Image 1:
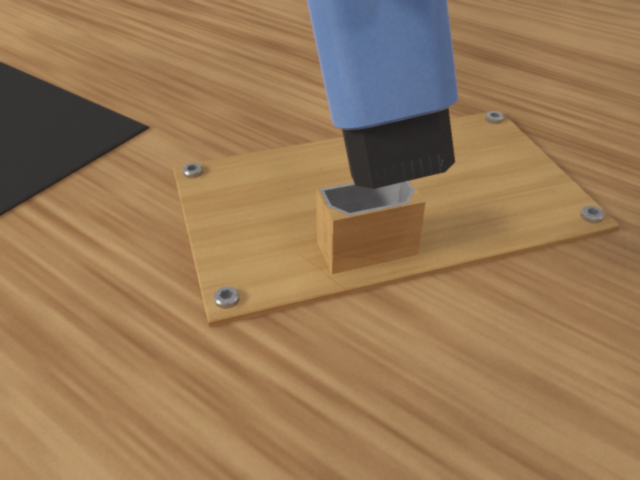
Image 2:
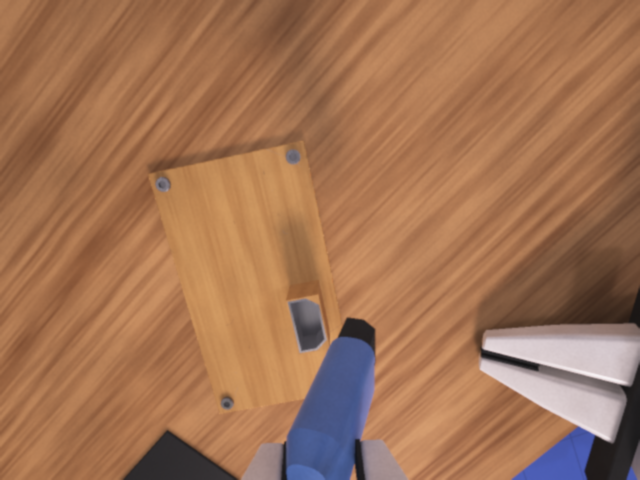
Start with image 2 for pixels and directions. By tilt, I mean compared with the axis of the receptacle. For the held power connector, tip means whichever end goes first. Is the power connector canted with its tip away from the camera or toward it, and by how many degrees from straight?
Tip toward the camera, 10°
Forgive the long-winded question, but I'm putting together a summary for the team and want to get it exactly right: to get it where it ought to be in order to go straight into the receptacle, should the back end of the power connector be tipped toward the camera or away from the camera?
Toward
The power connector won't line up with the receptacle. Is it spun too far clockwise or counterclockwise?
It's spun 10° too far clockwise.
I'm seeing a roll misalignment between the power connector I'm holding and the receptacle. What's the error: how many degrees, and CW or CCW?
10° CW
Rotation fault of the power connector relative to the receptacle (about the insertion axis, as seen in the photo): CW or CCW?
CW
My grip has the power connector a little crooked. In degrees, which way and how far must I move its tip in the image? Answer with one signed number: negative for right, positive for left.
18°
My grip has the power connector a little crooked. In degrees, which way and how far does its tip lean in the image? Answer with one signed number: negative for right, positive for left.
-18°
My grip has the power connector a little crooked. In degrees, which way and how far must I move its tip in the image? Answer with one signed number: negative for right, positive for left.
18°
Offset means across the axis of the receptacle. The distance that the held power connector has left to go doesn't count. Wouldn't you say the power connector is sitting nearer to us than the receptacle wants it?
Yes
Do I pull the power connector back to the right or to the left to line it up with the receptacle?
left
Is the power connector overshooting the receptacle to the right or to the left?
right
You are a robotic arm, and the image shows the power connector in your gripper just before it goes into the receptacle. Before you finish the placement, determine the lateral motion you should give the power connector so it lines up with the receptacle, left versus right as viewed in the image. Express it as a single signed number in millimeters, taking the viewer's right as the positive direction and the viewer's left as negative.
-19.2 mm
